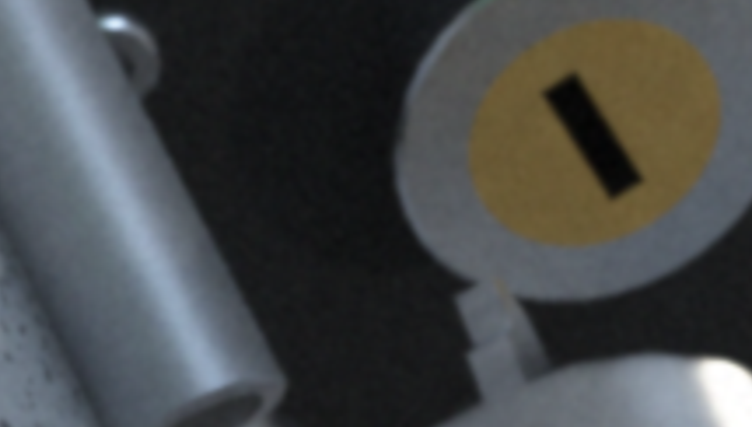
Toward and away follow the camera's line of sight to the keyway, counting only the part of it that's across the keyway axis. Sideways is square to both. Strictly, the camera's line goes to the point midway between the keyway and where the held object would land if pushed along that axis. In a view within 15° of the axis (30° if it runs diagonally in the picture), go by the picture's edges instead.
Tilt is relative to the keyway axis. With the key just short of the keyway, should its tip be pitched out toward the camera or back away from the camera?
Out toward the camera
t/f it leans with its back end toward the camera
true
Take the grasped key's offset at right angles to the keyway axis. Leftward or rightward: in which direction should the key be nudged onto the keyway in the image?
Rightward
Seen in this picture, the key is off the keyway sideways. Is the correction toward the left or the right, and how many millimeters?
Toward the right, 8 mm
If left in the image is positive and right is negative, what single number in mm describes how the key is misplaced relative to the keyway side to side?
+8 mm
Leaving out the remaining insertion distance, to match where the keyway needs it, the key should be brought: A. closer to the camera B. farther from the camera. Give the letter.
B
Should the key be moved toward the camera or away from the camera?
away from the camera
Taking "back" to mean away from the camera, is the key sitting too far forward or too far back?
too far forward
